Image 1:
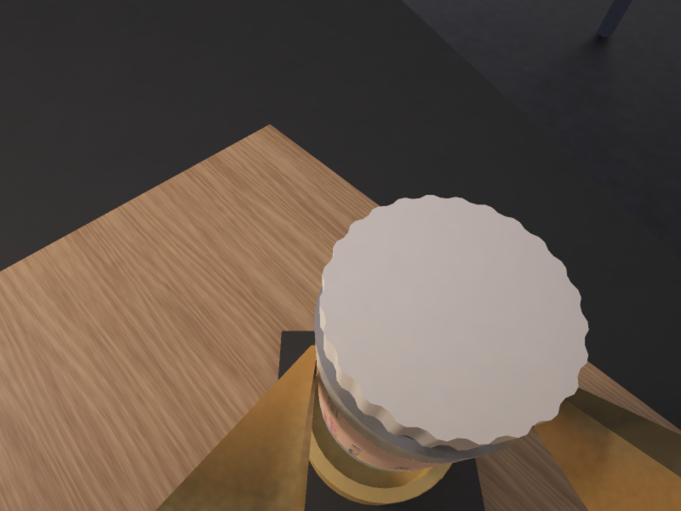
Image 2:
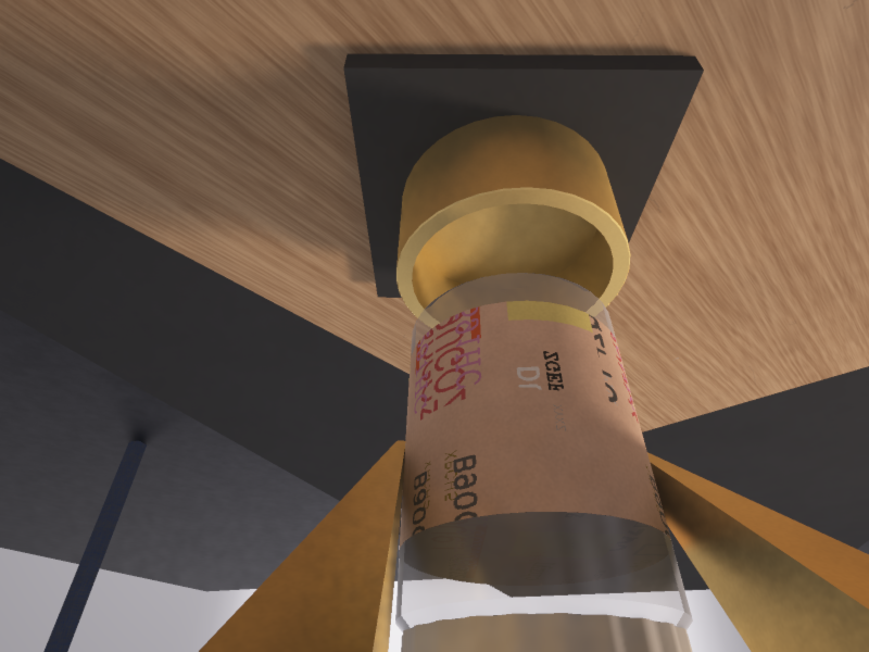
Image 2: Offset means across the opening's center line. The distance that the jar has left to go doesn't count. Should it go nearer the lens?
Yes

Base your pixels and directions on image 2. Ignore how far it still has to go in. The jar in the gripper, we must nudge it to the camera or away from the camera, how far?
To the camera, 0.7 mm.

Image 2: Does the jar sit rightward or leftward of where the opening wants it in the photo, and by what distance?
Leftward, 2.1 mm

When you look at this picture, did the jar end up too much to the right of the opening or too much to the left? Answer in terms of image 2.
left

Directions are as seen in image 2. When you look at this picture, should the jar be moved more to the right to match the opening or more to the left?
right

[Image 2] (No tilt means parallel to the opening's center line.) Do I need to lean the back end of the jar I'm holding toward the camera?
No.
